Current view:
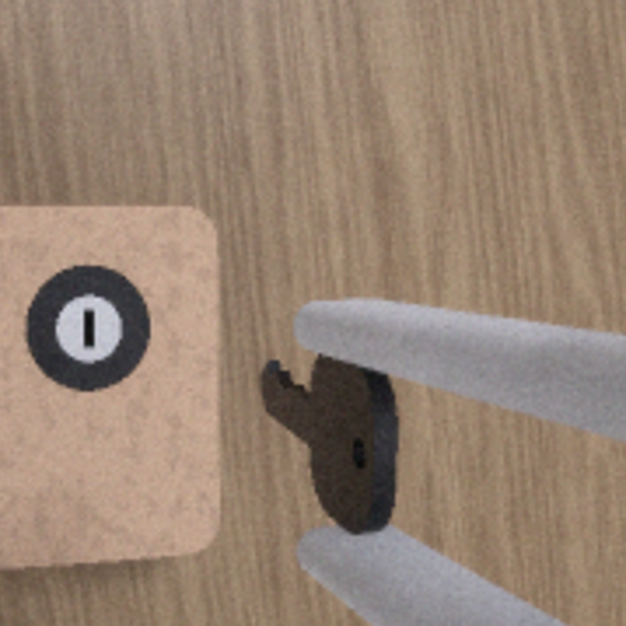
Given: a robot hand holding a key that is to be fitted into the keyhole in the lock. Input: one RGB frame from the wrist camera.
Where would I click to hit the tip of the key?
(267, 381)
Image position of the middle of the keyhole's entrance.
(89, 328)
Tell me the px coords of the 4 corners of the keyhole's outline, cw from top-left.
(83, 309), (93, 309), (94, 348), (84, 348)
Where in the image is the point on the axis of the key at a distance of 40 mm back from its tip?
(369, 452)
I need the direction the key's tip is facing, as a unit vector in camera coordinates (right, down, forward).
[-0.37, -0.10, 0.92]
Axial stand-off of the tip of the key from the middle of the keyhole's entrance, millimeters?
Can't tell exactly when looking along the axis: probably 73 to 99 mm. A side view would settle it.
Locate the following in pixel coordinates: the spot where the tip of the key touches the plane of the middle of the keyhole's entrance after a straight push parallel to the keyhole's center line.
(156, 322)
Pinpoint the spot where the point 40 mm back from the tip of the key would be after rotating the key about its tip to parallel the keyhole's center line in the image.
(370, 435)
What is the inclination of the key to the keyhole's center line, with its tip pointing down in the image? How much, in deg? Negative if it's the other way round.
-2.9
